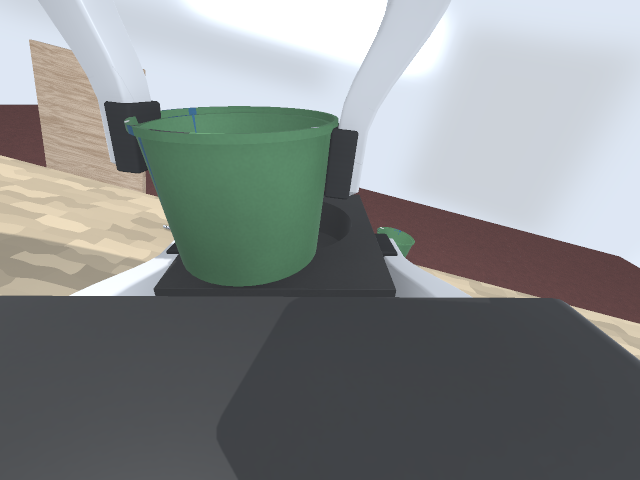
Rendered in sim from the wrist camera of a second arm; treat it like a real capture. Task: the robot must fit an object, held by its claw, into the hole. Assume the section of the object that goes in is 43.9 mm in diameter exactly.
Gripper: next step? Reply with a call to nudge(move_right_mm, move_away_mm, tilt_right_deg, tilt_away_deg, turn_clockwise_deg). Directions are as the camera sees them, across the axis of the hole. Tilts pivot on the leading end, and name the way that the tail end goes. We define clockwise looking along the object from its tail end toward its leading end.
nudge(13.9, 23.3, 0, 0, 0)
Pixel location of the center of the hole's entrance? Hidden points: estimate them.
(288, 220)
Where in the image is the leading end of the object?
(251, 246)
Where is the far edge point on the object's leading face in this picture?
(253, 219)
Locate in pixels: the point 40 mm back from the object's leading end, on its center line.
(239, 121)
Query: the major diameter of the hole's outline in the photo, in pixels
129 px
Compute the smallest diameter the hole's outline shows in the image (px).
56 px
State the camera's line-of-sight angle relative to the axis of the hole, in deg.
64.8°
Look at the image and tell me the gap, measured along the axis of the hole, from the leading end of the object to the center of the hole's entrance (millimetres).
1.7 mm
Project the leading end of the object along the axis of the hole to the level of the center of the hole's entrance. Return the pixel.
(252, 251)
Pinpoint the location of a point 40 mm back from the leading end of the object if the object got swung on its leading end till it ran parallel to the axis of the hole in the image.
(240, 122)
